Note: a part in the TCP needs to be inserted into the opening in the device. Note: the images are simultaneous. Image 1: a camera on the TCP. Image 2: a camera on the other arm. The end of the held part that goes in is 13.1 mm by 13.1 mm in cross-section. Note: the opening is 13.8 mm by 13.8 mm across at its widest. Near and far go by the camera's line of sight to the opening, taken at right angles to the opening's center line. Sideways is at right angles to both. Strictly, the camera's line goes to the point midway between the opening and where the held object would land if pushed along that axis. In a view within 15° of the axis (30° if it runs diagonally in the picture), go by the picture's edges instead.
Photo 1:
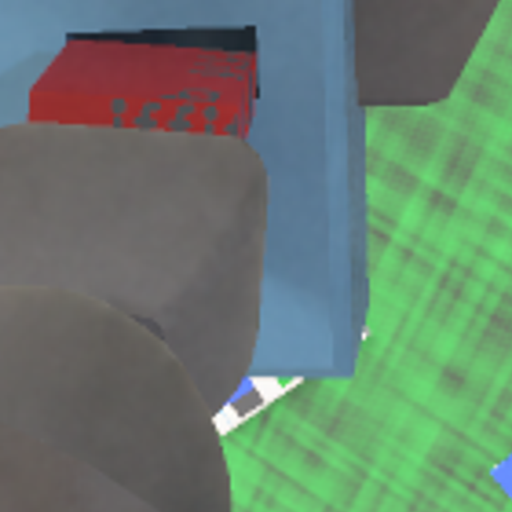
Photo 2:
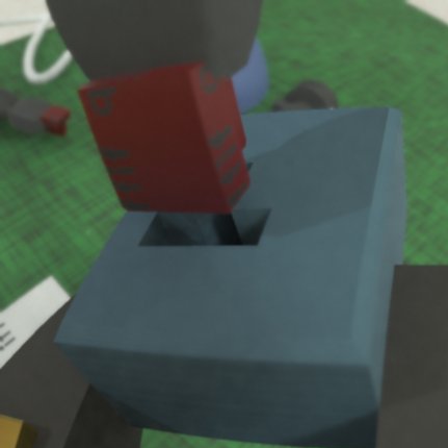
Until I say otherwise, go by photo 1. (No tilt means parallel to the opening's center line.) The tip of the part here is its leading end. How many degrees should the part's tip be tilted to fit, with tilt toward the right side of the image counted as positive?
2°

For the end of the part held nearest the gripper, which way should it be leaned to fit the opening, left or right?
left

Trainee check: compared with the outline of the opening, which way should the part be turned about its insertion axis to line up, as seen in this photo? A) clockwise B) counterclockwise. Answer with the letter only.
B

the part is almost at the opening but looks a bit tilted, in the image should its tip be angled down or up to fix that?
its tip should be angled down.

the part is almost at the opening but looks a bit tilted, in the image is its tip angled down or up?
its tip is angled up.
